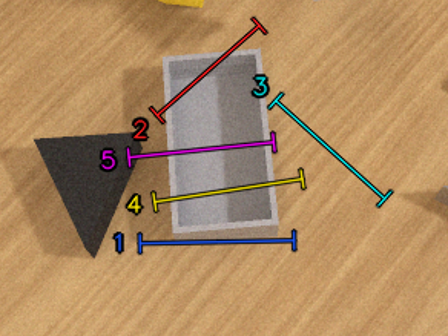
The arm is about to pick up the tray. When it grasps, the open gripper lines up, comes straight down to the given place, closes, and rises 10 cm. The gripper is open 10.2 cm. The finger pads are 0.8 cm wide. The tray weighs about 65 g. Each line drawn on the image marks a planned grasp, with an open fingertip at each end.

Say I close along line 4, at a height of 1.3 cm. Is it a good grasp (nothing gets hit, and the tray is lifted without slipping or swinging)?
Yes.
